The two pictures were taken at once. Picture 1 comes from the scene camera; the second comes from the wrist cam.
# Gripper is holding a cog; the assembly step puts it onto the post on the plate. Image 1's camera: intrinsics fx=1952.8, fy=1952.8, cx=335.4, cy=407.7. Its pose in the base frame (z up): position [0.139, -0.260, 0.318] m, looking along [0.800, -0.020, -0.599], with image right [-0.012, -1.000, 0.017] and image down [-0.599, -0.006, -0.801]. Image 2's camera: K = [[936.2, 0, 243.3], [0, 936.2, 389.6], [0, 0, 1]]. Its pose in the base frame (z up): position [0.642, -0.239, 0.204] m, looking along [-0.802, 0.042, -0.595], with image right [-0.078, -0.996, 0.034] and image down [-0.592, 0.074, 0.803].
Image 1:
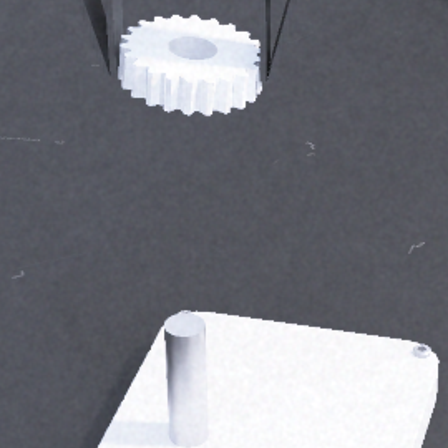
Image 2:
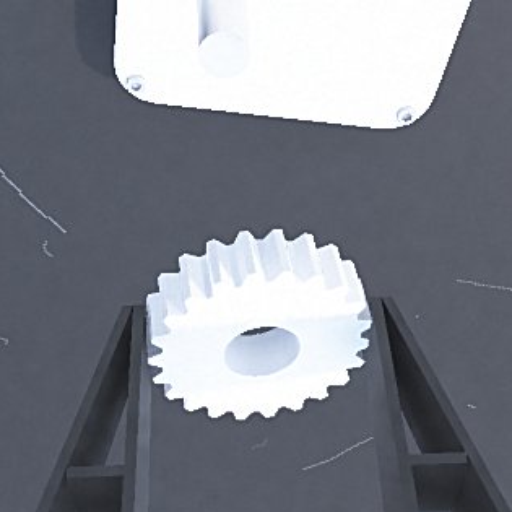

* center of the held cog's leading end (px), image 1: (189, 80)
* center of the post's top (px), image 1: (184, 324)
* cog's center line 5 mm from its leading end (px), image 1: (191, 60)
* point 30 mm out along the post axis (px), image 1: (181, 220)
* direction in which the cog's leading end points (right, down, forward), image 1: [-0.13, 0.79, 0.60]
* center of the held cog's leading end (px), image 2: (253, 310)
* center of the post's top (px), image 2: (224, 55)
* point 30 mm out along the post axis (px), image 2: (227, 158)
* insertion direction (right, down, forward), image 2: [-0.03, -0.80, 0.60]
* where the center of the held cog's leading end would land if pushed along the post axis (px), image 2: (239, 48)
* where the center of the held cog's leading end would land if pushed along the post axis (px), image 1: (197, 322)
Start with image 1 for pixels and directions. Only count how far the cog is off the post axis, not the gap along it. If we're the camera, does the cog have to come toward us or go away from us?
toward us
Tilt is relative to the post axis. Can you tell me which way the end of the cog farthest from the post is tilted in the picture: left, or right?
Right
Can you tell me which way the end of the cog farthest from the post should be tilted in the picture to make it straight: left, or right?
Left
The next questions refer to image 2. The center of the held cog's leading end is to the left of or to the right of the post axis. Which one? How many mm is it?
right, 3.0 mm
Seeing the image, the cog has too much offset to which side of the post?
The right
